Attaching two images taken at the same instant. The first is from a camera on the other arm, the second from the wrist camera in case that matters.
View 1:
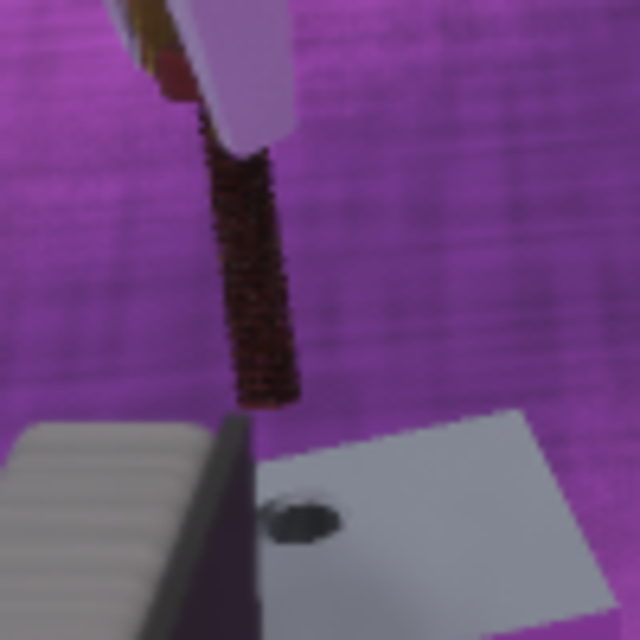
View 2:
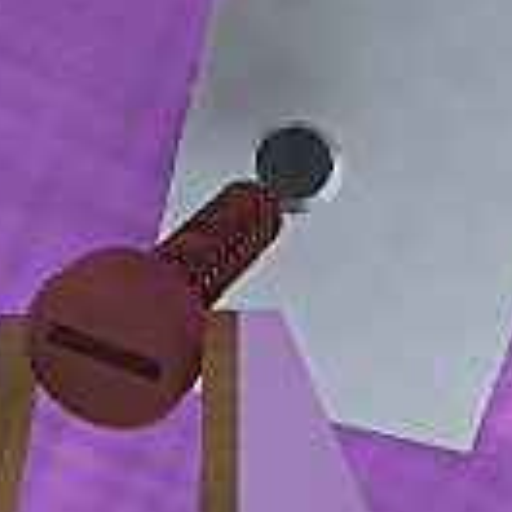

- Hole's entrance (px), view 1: [301, 516]
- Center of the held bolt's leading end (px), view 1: [269, 401]
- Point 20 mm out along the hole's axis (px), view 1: [274, 324]
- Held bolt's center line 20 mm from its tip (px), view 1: [240, 180]
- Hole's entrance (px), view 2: [293, 167]
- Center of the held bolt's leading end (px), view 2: [250, 214]
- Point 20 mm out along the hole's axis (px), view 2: [290, 262]
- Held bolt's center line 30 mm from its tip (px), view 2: [116, 339]
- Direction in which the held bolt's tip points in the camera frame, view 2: [0.25, -0.39, 0.89]
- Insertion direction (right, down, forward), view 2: [0.00, -0.51, 0.86]
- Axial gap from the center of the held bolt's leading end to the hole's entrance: 10 mm
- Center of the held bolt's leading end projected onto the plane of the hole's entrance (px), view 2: [254, 168]
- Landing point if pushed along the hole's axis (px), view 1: [284, 499]
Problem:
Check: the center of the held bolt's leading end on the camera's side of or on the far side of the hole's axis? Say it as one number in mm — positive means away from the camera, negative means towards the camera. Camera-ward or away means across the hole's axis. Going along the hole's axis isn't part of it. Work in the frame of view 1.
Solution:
+3
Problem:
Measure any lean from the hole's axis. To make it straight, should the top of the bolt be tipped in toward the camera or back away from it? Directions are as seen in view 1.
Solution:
It should be tipped 16 degrees in toward the camera.
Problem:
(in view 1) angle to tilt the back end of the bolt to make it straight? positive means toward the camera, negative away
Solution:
+16°
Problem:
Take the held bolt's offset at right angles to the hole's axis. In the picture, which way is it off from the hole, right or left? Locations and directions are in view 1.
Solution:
left
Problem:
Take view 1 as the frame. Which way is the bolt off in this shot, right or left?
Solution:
It's off to the left.
